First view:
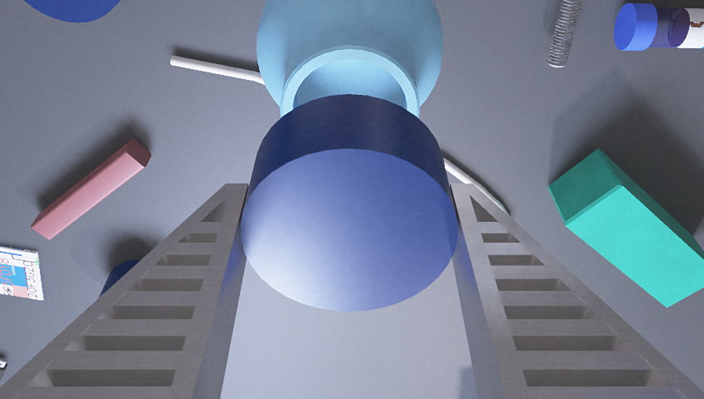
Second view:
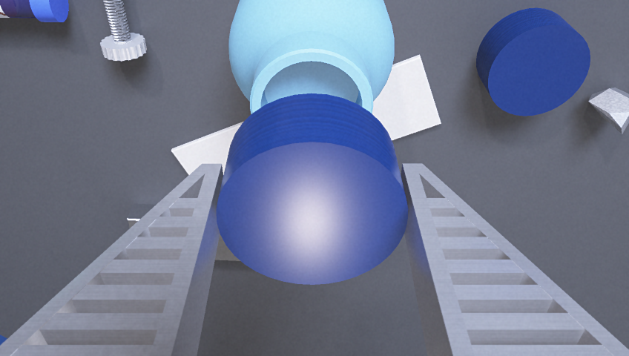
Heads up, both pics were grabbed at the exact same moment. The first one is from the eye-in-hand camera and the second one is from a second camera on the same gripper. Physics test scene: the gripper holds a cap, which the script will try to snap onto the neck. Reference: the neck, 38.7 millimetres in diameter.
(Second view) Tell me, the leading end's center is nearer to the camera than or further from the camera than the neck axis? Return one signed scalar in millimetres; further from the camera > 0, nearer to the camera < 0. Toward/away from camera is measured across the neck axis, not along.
0.0
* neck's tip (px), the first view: (349, 113)
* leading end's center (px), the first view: (349, 178)
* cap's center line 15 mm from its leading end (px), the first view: (349, 220)
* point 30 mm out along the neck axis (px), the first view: (349, 177)
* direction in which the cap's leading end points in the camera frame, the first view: [0.00, -0.62, 0.78]
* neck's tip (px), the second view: (311, 108)
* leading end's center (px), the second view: (311, 167)
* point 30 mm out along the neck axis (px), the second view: (311, 165)
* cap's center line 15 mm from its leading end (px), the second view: (312, 204)
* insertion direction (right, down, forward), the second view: [0.00, -0.62, 0.79]
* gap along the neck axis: 30.8 mm
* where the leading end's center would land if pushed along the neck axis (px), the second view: (311, 108)
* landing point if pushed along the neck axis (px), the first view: (349, 113)
